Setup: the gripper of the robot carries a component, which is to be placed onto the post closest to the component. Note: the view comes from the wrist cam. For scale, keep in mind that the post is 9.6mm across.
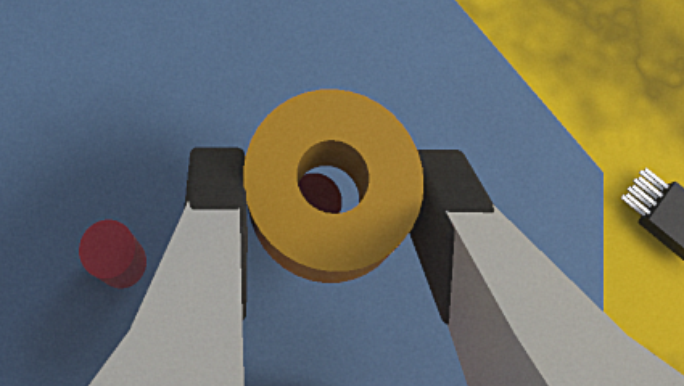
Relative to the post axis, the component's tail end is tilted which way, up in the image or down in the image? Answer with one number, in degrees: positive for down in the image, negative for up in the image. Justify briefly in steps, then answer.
Bottom at [326, 198]
10 mm back along its center line: [329, 187]
If it were straight, that would be at [333, 188]
The difference has a component of 0.9 px up in the image
At about 6.39 px/mm, that's 0.9 / 6.39 = 0.1 mm
Its tail end leans asin(0.1 / 10) = 1° that way, so its bottom points down in the image
Answer: -1
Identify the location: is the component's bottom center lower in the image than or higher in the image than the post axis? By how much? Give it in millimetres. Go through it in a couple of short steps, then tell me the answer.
Bottom at [326, 198], post at [314, 200]
Gap along the axis ≈ 5.2 mm
Pushed straight on, it lands at [323, 203]
Its miss has a component of 2.7 px down in the image
Scale that way ≈ 5.87 px/mm
Offset = 2.7 / 5.87 = 0.5 mm
Answer: lower, 0.5 mm
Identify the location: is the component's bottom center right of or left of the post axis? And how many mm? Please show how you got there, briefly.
Bottom at [326, 198], post at [314, 200]
Gap along the axis ≈ 5.2 mm
Pushed straight on, it lands at [323, 203]
Its miss has a component of 8.9 px right
Scale that way ≈ 5.68 px/mm
Offset = 8.9 / 5.68 = 1.6 mm
Answer: right, 1.6 mm
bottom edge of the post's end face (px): [315, 229]
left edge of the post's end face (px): [287, 200]
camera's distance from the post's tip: 16.6 cm
